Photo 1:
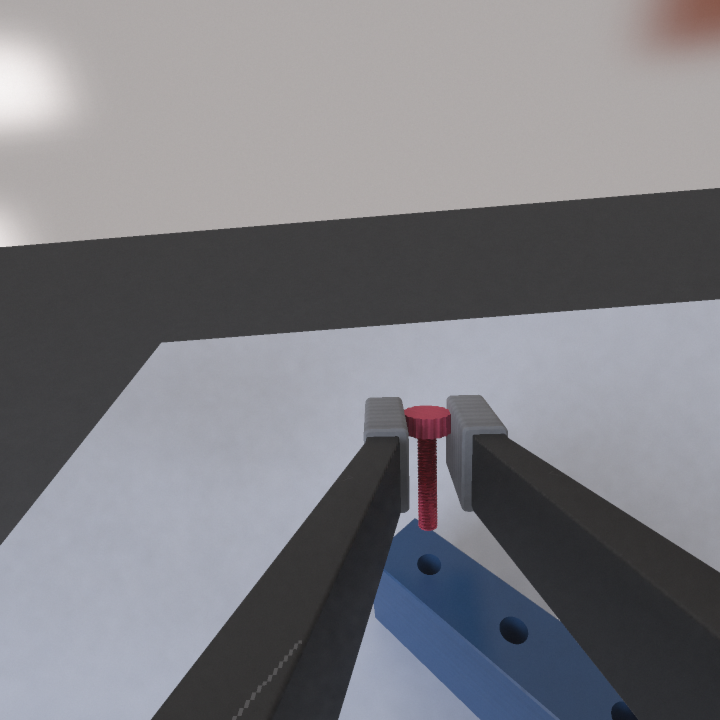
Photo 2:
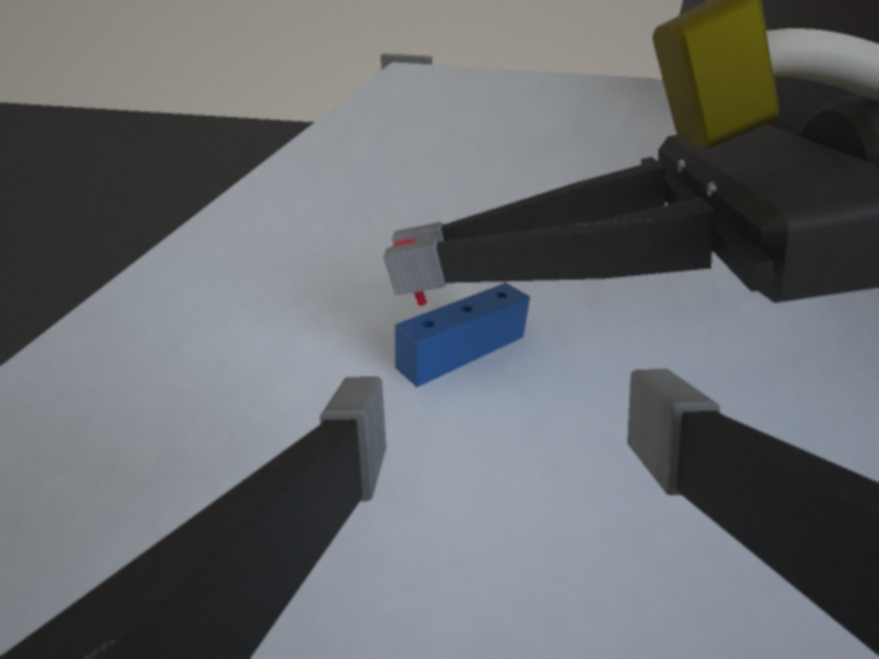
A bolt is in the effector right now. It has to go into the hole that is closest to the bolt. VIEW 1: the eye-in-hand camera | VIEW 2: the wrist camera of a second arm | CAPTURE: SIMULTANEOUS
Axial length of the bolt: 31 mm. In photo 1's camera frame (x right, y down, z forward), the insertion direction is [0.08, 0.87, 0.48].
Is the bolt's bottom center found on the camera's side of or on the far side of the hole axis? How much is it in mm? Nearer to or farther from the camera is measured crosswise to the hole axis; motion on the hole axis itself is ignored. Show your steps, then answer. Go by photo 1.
Photo 1: bottom at (427,526), hole at (429,564)
Photo 2: bottom at (422,303), hole at (428,324)
Let g be the gap along the axis, d the offset away from photo 1's camera, and s the offset to the right in photo 1
s ≈ -0.2 mm
In photo 1 it looks 9.0 mm out along the axis: 0.6 g + 0.8 d = 9.0
In photo 2 it looks 9.4 mm out along the axis: 0.83 g + 0.11 d + 0.54 s = 9.4
Solving: g = 11.1 mm, d = 3.0 mm
Answer: far side, 3.0 mm
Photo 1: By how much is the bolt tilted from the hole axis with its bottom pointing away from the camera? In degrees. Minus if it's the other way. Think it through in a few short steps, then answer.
Bottom at (427,526)
30 mm back along its center line: (426,414)
If it were straight, that would be at (426,434)
The difference has a component of 25.8 px away from the camera
At about 2.61 px/mm, that's 25.8 / 2.61 = 9.9 mm
Its upper end leans asin(9.9 / 30) = 19° that way, so its bottom points towards the camera
Answer: -19
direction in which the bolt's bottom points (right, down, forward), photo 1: [0.03, 0.98, 0.17]
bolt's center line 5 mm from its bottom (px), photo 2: (419,294)
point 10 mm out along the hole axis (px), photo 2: (428,306)
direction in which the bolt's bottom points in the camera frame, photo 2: [0.28, 0.83, 0.48]
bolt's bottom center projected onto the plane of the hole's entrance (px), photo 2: (422,323)
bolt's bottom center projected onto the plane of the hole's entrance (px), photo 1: (428,554)
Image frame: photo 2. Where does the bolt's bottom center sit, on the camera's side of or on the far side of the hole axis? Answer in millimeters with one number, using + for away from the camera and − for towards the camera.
0.4
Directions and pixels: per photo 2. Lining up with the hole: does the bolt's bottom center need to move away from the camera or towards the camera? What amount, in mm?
towards, 0.4 mm
